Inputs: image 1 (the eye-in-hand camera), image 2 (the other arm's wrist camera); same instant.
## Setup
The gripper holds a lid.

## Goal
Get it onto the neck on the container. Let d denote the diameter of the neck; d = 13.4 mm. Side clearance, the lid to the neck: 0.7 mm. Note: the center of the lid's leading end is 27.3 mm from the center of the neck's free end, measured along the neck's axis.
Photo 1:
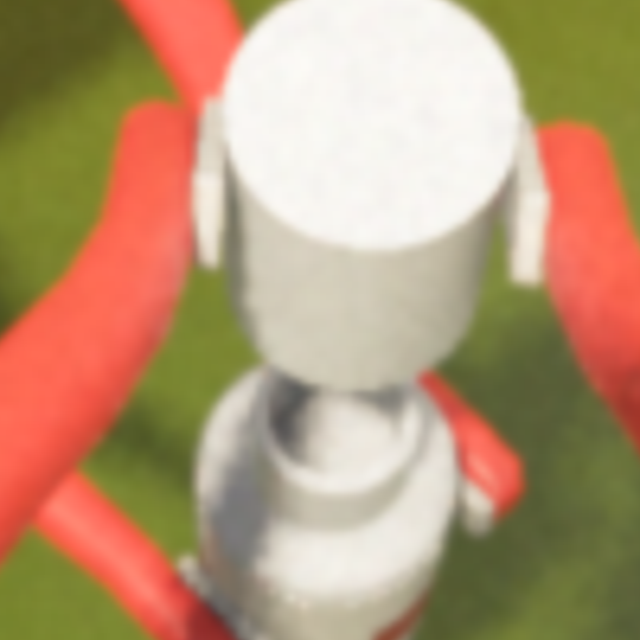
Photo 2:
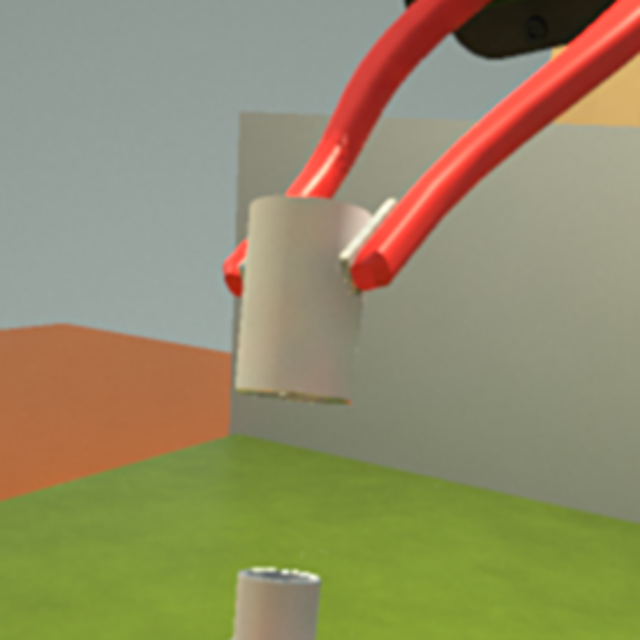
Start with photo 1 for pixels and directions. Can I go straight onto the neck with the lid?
Yes. It's lined up and straight, so push it straight on.
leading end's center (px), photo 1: (353, 271)
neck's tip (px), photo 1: (336, 411)
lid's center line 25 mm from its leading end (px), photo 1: (371, 116)
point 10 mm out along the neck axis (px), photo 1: (342, 365)
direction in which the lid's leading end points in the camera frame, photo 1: [-0.08, 0.45, 0.89]
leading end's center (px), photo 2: (293, 397)
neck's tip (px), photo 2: (279, 575)
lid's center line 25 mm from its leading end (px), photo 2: (311, 218)
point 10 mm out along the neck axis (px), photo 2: (285, 512)
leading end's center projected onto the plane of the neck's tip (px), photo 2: (278, 575)
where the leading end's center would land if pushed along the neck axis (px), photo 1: (335, 406)
